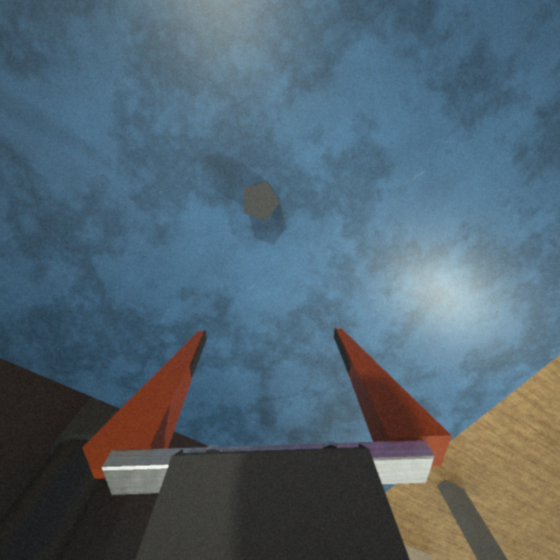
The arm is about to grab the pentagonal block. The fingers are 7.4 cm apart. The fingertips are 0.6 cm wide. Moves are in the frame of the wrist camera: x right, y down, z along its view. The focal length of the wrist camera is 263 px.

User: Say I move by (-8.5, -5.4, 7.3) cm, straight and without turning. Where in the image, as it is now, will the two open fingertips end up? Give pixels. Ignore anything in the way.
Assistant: (130, 253) and (218, 253)

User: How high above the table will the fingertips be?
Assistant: 6.1 cm

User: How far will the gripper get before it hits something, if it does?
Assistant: All the way

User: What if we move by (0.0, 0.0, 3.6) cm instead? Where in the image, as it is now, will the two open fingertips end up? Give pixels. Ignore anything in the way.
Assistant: (220, 324) and (323, 322)

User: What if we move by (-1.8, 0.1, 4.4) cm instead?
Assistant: (199, 324) and (298, 322)

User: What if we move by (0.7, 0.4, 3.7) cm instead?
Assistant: (230, 329) and (333, 328)

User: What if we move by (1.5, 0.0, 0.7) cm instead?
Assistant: (234, 332) and (356, 330)
